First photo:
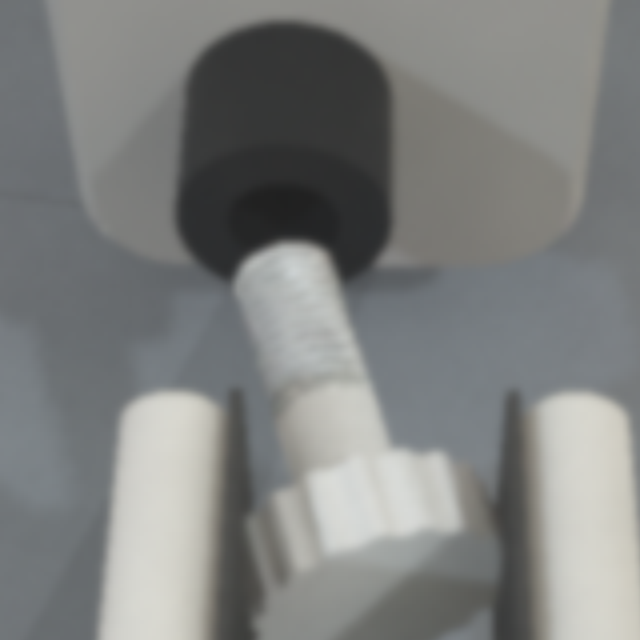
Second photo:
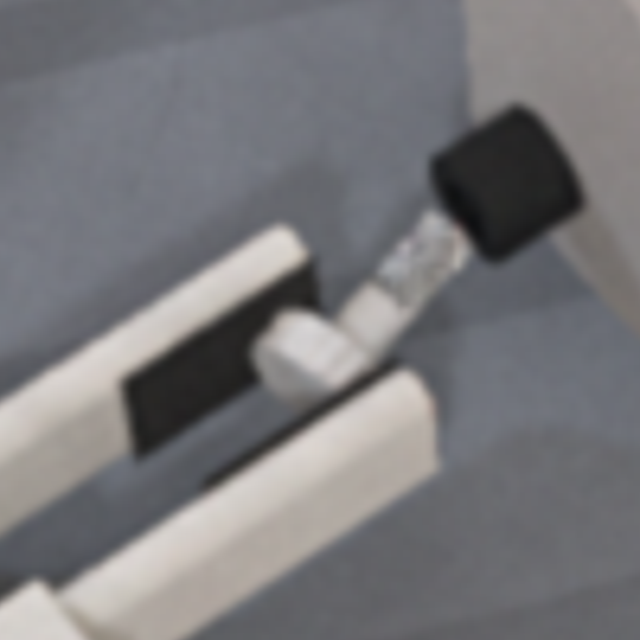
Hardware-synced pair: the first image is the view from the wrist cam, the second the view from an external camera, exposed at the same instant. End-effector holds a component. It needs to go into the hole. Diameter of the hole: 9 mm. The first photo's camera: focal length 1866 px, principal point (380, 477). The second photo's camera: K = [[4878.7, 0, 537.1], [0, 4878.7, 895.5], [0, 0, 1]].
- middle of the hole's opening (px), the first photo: (283, 223)
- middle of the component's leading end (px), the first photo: (282, 275)
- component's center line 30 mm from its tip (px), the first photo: (382, 597)
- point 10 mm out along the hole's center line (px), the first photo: (279, 320)
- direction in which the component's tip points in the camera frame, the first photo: [-0.26, -0.82, 0.51]
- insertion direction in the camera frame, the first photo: [0.00, -0.82, 0.57]
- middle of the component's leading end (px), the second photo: (447, 233)
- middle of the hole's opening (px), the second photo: (465, 211)
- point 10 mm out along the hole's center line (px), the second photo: (405, 250)
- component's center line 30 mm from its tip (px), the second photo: (309, 393)
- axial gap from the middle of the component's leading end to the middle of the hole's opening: 3.0 mm
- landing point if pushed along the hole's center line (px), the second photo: (465, 221)
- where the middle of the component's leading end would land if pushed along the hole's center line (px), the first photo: (284, 247)

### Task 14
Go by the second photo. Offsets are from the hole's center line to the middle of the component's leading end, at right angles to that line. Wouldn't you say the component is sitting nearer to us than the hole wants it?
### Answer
No

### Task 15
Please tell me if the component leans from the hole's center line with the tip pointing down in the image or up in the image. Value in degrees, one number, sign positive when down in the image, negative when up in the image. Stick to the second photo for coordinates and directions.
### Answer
-15.1

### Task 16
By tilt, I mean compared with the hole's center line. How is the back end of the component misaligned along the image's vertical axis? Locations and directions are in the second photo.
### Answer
Tilted down

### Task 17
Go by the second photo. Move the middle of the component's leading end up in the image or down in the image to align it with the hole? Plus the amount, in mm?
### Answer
up, 1.2 mm
